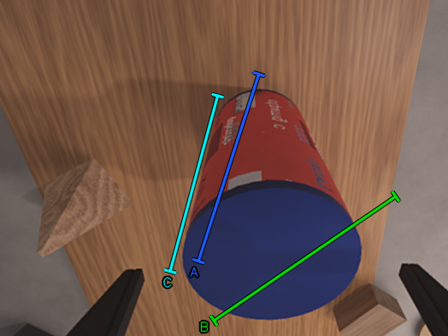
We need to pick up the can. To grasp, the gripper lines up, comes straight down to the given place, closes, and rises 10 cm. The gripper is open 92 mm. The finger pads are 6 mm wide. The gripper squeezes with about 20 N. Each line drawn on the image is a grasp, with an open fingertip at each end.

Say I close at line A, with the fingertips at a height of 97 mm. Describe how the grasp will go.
A finger catches its edge, and pushes it aside.
